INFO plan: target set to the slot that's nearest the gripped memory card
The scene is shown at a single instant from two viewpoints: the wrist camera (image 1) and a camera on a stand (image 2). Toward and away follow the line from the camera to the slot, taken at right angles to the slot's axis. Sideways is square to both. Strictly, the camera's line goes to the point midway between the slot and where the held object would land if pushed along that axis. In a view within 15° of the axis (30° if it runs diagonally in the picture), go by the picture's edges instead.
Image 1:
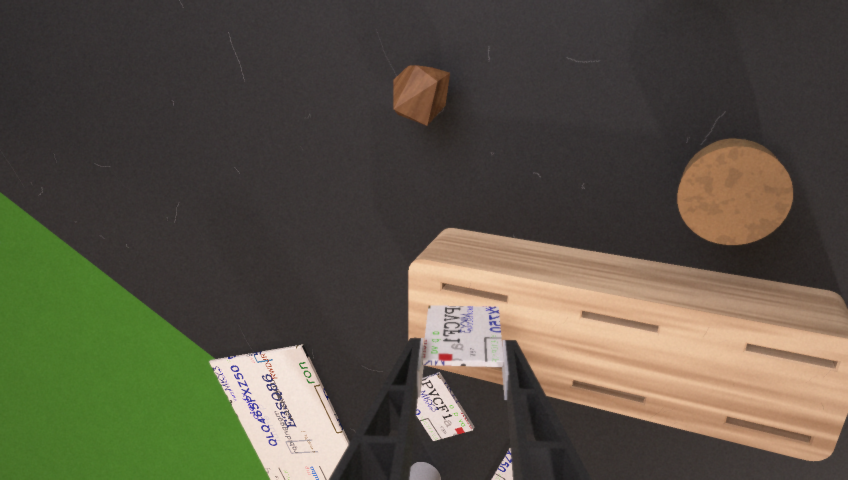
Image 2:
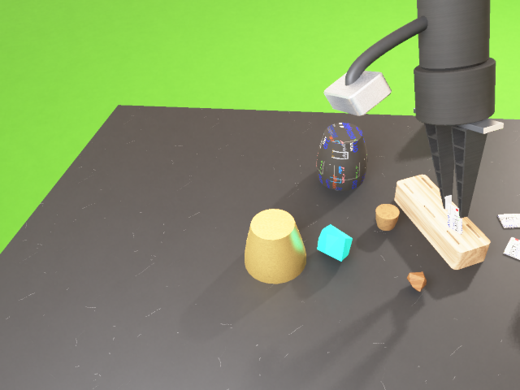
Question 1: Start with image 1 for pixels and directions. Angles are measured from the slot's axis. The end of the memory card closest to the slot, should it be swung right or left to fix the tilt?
It should be swung right.

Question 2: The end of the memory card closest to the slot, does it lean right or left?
It leans left.

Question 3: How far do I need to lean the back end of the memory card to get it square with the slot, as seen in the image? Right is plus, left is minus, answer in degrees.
-16°
